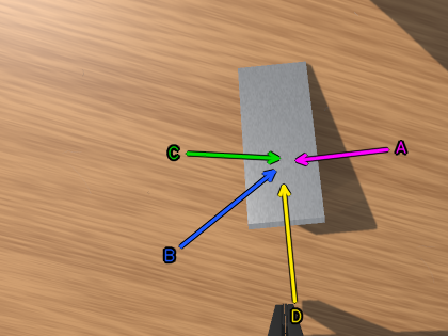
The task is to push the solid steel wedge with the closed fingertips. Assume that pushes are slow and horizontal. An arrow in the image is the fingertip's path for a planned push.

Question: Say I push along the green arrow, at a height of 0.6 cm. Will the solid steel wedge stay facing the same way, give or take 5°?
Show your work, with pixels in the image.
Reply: The push goes from (187, 153) to (278, 158).
In the image, it goes mostly right.
The center of mass is at (280, 158).
The push's line passes through the center of mass.
Pushing right, through the center of mass, slides it with almost no turn.
Answer: Yes.
